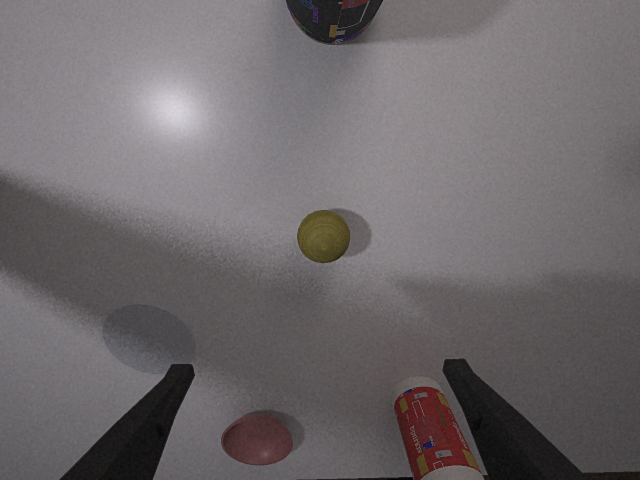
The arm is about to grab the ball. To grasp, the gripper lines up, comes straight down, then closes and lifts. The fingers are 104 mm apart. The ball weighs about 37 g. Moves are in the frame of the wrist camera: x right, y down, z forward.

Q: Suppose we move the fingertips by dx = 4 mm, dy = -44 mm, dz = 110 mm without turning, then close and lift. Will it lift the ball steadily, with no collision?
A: No.
